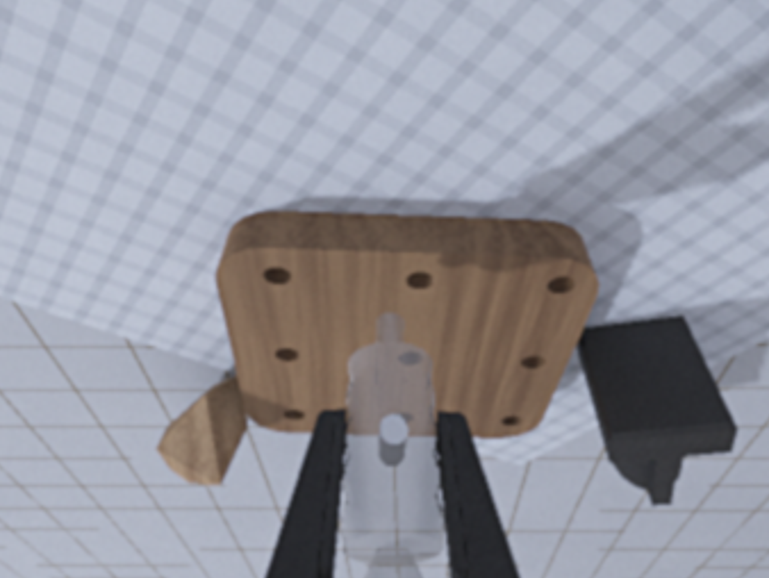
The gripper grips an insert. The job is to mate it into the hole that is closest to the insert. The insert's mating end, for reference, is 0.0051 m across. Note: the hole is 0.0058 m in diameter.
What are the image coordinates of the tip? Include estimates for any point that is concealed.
(389, 320)

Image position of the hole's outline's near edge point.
(420, 271)

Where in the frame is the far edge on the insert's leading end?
(390, 327)

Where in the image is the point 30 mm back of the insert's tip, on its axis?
(392, 513)

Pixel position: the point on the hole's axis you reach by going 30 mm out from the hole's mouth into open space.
(427, 441)

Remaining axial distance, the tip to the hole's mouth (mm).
10.3 mm

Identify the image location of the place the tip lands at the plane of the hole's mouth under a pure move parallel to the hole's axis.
(390, 273)

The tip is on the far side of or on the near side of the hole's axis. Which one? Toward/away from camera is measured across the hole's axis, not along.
Near side

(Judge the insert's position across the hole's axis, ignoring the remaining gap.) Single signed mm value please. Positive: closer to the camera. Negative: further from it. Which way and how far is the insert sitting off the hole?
2.4

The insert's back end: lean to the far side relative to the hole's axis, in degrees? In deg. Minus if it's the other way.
0

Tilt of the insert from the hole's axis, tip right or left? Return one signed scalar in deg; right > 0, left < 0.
-1

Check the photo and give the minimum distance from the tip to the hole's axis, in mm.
6.5 mm
